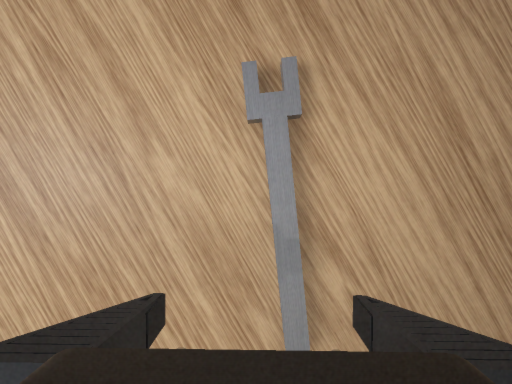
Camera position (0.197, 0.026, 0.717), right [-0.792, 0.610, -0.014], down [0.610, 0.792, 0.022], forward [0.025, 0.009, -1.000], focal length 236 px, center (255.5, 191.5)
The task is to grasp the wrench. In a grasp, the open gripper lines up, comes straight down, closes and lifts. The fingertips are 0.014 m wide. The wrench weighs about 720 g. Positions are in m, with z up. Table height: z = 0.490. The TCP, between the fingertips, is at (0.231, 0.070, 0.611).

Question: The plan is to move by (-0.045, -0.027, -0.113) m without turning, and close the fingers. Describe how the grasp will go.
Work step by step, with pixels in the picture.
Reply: Open fingertips: (233, 194) and (325, 194)
Their height above the table: 0.008 m
Way in: clear.
The fingers overlap it by 0.005 m from their tips.
Width at the pads: 0.023 m
Once gripped, the pads press on it about 5° from head-on.
Weight: about 720 g
Center of mass: (281, 194), 0.001 m horizontally from the middle of where it's gripped
The pads can hold that.
Answer: It's held firmly, and lifts cleanly.

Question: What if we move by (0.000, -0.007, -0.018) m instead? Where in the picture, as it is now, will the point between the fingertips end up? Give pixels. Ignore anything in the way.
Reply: (251, 282)

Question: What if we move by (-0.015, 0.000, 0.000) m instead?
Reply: (284, 290)

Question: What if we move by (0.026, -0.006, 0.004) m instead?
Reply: (204, 338)

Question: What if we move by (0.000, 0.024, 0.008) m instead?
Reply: (294, 365)

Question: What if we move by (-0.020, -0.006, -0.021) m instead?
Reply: (282, 258)

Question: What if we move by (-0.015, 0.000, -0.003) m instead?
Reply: (283, 287)

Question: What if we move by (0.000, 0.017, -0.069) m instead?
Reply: (272, 279)

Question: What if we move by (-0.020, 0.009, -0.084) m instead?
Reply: (285, 248)
